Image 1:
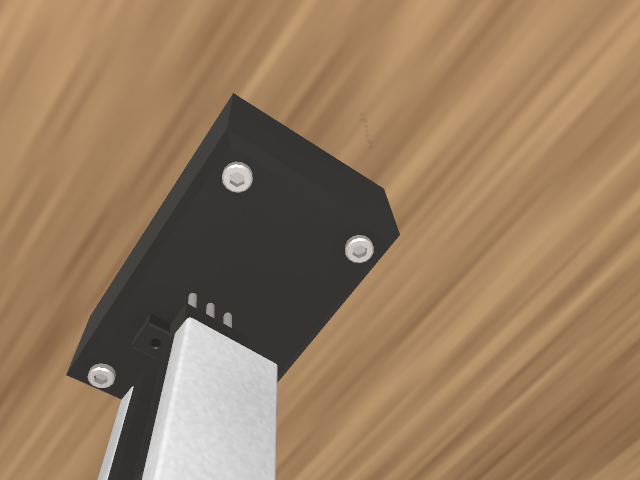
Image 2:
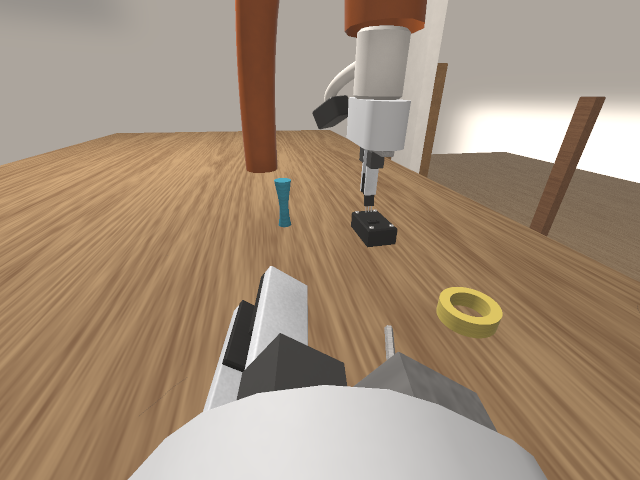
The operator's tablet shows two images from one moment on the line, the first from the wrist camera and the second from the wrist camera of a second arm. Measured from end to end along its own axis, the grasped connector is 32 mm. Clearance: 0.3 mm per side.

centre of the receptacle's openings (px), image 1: x=172, y=351
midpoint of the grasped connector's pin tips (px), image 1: x=210, y=306
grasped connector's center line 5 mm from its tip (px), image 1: x=210, y=320
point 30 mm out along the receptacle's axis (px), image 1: x=146, y=478
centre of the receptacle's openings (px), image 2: x=373, y=220
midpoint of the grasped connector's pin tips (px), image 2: x=368, y=212
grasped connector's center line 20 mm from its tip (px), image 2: x=369, y=196
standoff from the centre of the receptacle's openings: 5.0 mm
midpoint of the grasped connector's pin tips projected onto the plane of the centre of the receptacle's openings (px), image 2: x=368, y=215
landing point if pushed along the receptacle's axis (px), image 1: x=212, y=290
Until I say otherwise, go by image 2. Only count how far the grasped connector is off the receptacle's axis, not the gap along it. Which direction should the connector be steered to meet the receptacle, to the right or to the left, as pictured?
It should be steered to the right.
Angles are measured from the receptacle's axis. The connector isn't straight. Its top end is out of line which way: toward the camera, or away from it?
away
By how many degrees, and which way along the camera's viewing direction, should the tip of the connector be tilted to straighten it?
7° away from the camera
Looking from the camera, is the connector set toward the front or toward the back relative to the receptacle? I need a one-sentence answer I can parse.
It is set toward the back.
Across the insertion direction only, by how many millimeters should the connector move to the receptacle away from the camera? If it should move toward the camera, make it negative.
-13.9 mm
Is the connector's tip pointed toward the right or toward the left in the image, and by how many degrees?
Toward the right, 3°
